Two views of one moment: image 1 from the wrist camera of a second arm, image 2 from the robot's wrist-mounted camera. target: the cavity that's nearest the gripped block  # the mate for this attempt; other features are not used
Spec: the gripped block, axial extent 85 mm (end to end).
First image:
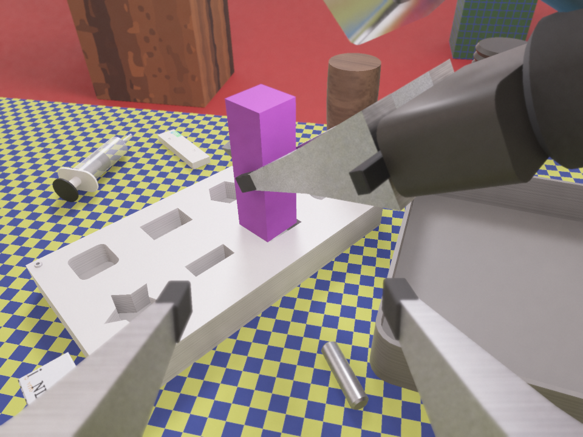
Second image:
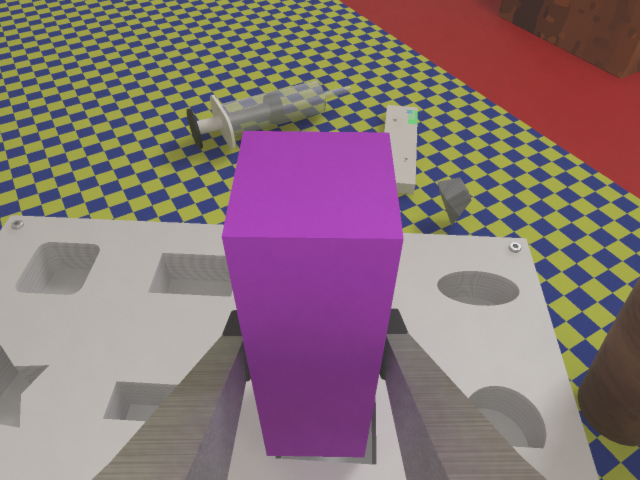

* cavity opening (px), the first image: (272, 221)
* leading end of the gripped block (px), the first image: (268, 223)
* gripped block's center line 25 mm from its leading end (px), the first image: (266, 191)
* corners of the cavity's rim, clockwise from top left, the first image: (242, 222), (273, 204), (301, 221), (270, 241)
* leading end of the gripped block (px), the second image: (316, 409)
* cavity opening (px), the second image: (328, 412)
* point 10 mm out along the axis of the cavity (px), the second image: (328, 396)
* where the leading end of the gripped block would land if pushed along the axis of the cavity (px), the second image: (316, 410)
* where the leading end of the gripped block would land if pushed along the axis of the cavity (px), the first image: (268, 224)
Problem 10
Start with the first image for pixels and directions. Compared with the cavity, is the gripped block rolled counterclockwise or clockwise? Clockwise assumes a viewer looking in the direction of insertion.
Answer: counterclockwise
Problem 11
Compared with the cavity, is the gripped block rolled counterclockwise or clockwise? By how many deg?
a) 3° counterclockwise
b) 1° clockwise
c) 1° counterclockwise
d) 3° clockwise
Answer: a
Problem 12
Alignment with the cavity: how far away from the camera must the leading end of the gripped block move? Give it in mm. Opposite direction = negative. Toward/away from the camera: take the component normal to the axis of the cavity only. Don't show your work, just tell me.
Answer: 2
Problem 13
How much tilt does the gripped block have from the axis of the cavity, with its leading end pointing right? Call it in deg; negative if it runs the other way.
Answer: 0
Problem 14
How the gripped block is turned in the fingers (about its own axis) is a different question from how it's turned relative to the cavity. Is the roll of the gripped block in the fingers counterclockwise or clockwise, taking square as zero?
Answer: clockwise
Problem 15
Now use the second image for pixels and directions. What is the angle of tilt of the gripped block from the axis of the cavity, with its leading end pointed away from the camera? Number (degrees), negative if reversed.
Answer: 0
